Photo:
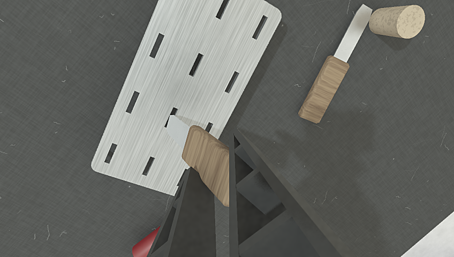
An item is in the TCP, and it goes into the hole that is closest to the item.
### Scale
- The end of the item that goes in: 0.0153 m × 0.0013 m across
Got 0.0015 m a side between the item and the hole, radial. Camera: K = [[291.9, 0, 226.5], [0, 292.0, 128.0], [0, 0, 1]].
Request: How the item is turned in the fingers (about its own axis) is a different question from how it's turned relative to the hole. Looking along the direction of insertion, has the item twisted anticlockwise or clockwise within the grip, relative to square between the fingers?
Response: anticlockwise
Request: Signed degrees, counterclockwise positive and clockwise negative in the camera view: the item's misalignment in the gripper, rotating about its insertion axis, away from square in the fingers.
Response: 23°
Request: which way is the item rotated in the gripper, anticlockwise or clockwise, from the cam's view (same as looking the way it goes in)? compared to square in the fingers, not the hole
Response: anticlockwise
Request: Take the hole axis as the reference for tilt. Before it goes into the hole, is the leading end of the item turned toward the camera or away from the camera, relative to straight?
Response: away
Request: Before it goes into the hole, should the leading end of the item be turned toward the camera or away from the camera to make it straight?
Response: toward
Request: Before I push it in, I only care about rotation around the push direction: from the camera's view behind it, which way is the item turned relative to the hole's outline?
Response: Counterclockwise
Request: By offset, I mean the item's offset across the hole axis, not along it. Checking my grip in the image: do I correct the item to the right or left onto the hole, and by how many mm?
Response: Right, 2 mm
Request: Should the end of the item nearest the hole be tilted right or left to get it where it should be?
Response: right
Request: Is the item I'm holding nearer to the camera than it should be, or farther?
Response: It's farther than it should be.
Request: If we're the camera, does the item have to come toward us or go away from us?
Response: toward us
